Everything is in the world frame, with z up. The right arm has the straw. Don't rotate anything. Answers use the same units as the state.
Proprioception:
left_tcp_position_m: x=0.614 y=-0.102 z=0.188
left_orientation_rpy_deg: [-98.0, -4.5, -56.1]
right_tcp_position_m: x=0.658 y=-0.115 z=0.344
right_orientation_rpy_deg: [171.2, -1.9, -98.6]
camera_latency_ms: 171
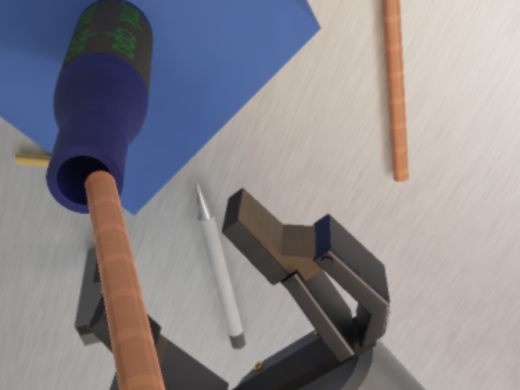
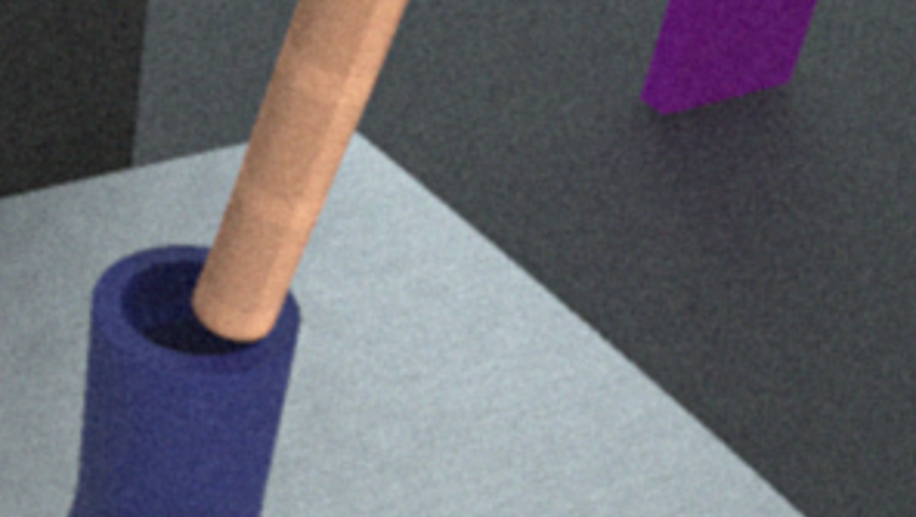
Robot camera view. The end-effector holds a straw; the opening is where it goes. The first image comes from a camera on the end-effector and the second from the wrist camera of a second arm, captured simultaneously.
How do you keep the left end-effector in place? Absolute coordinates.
x=0.614 y=-0.102 z=0.188
